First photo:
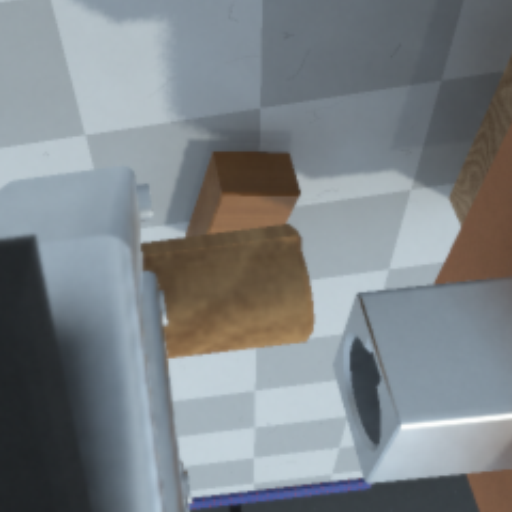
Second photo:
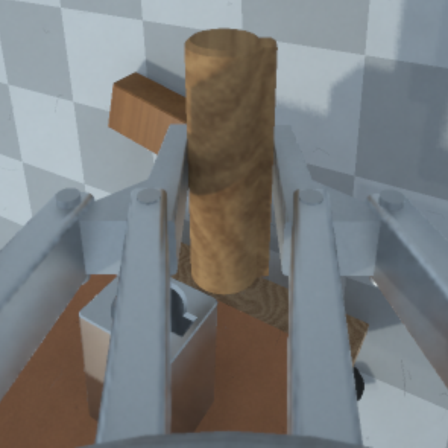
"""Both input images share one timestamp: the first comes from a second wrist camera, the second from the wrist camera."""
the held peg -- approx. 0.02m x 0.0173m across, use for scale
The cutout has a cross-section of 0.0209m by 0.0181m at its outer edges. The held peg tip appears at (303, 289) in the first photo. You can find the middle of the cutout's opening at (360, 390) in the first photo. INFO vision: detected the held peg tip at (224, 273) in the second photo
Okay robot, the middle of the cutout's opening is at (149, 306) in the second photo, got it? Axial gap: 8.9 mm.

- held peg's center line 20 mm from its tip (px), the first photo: (184, 304)
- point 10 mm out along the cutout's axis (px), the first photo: (303, 396)
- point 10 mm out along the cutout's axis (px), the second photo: (148, 277)
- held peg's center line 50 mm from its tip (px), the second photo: (224, 98)
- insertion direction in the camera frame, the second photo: [-0.04, 0.91, 0.40]
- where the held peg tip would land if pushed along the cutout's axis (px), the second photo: (223, 298)
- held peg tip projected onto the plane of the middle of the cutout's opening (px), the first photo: (356, 283)
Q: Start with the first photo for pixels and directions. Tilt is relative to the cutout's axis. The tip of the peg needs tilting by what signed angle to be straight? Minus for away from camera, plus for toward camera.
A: -2°
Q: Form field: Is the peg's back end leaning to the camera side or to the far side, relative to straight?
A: The back end leans 2° to the far side.
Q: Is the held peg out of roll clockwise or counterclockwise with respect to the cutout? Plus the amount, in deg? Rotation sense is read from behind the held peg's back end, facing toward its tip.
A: counterclockwise, 29°
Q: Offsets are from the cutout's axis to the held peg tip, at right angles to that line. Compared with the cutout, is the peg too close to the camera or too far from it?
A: Too close
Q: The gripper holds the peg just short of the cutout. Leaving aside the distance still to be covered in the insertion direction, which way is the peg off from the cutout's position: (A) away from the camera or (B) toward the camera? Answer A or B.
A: B
